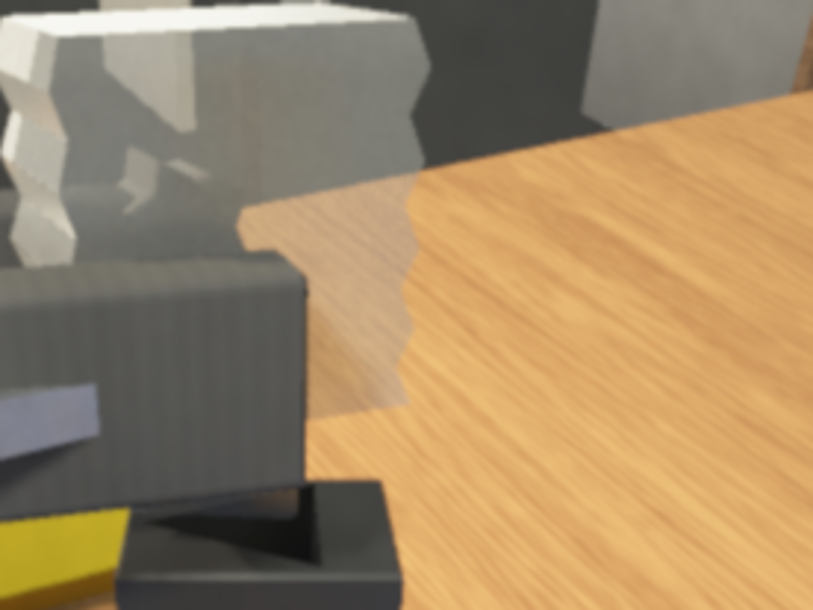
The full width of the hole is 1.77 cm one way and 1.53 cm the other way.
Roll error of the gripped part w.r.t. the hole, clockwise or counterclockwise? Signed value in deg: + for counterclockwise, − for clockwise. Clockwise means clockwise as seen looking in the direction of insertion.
23

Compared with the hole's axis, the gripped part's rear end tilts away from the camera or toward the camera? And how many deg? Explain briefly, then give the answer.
If it were straight, the gripped part would be seen about 67° from end-on
It's seen about 66° from end-on
Its rear end leans 67 - 66 = 1° toward the camera, so its leading end points away from the camera
Answer: Toward, 1 deg

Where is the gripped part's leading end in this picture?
x=218, y=495

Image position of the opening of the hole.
x=259, y=522

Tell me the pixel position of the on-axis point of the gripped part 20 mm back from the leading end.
x=210, y=253

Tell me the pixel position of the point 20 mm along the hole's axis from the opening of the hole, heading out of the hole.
x=259, y=284

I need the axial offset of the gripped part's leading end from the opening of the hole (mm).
2.4 mm

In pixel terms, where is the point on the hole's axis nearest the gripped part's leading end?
x=259, y=496

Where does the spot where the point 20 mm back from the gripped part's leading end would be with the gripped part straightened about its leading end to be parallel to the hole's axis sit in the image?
x=213, y=252

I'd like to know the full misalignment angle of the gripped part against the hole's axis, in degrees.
1 deg
